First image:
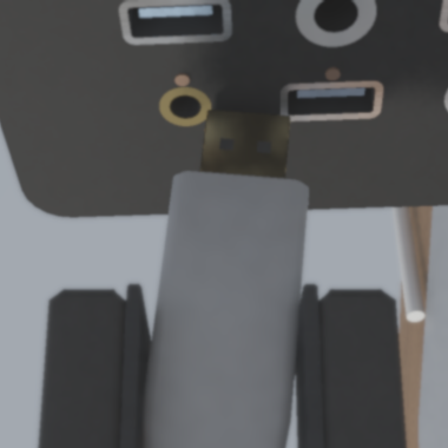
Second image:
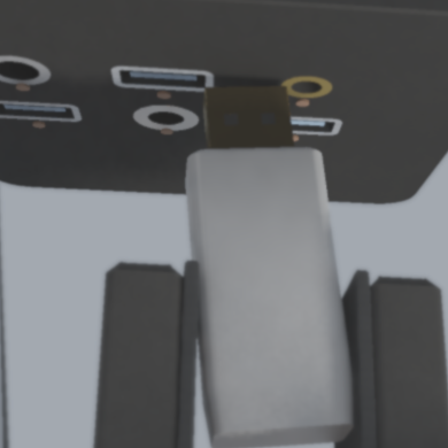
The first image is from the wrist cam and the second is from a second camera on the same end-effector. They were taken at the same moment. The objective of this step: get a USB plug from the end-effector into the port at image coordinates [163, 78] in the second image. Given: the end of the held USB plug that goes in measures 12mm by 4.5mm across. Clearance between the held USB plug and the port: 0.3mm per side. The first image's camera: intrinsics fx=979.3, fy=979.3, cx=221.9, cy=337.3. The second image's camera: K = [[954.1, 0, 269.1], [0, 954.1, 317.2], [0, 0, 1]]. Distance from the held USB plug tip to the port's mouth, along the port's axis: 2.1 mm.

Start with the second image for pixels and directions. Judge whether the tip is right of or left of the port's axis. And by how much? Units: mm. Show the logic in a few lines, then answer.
Tip at (244, 94), port at (163, 78)
Gap along the axis ≈ 2.1 mm
Pushed straight in, it lands at (245, 80)
Its miss has a component of 82.0 px right
Scale that way ≈ 6.87 px/mm
Offset = 82.0 / 6.87 = 11.9 mm
=> right, 11.9 mm

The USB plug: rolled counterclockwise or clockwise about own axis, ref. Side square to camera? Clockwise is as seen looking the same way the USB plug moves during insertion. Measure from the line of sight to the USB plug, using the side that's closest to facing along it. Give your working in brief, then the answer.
Across its tip, its midline runs from (203, 95) to (285, 93)
Square to the camera, that would run from (203, 98) to (285, 90)
So it's rolled about 9° clockwise
=> clockwise

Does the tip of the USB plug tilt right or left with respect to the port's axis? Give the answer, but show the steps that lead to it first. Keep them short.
Tip at (244, 94)
50 mm back along its center line: (280, 427)
If it were straight, that would be at (233, 440)
The difference has a component of 41.1 px right
At about 7.58 px/mm, that's 41.1 / 7.58 = 5.4 mm
Its rear end leans asin(5.4 / 50) = 6° that way, so its tip points left
=> left

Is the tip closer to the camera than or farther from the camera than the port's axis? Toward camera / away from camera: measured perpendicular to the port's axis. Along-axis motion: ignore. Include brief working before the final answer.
The second image: tip at (244, 94), port at (163, 78)
The first image: tip at (248, 120), port at (331, 101)
Let g be the gap along the axis, d the offset away from the second image's camera, and s the offset to the right in the second image
s ≈ 11.9 mm
In the second image it looks 1.3 mm out along the axis: 0.92 g + 0.4 d - 0.02 s = 1.3
In the first image it looks 1.3 mm out along the axis: 0.69 g - 0.72 d - 0.08 s = 1.3
Solving: g = 2.1 mm, d = -1.1 mm
=> closer

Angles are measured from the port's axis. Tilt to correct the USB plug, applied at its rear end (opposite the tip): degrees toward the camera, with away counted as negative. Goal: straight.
-12°

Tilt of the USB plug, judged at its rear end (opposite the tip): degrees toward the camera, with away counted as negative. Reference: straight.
12°

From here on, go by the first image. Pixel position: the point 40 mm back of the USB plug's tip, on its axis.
(221, 381)

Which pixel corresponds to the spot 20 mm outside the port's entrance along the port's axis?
(340, 206)

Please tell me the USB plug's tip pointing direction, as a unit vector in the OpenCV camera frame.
[0.10, -0.93, 0.36]

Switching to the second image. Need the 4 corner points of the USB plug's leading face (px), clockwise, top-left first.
(204, 85), (287, 84), (283, 102), (202, 104)

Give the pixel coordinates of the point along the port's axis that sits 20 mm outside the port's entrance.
(156, 210)

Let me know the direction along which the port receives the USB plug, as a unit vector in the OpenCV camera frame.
[0.03, -0.98, 0.17]

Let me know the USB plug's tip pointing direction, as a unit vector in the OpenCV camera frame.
[-0.10, -0.93, 0.36]

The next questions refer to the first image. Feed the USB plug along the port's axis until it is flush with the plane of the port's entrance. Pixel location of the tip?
(248, 110)

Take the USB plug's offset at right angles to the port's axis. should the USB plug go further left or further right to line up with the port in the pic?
further right

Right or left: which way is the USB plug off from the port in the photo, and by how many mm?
Left, 12.0 mm
